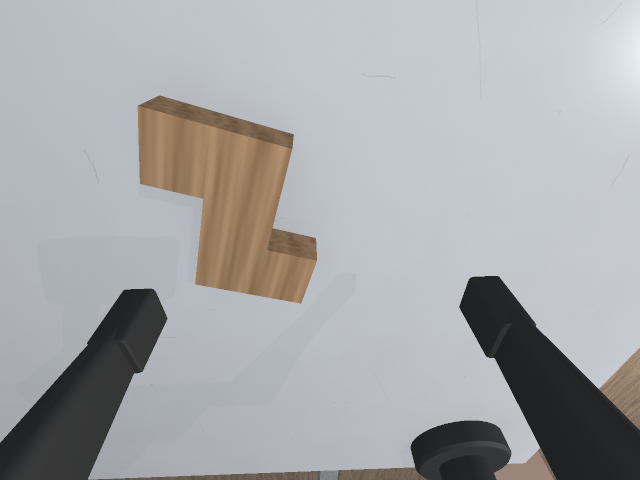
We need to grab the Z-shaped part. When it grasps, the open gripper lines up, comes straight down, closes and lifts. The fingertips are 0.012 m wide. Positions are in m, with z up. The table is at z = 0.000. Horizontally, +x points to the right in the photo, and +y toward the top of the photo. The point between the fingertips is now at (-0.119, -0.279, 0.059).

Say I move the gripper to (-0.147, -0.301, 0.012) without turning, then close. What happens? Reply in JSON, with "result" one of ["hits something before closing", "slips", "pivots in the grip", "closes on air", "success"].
{"result": "success"}

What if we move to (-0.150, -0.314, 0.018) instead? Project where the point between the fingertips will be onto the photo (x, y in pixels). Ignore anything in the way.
(251, 289)

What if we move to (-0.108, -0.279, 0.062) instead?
(347, 303)

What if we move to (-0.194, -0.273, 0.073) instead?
(43, 326)

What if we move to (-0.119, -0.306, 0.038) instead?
(314, 307)
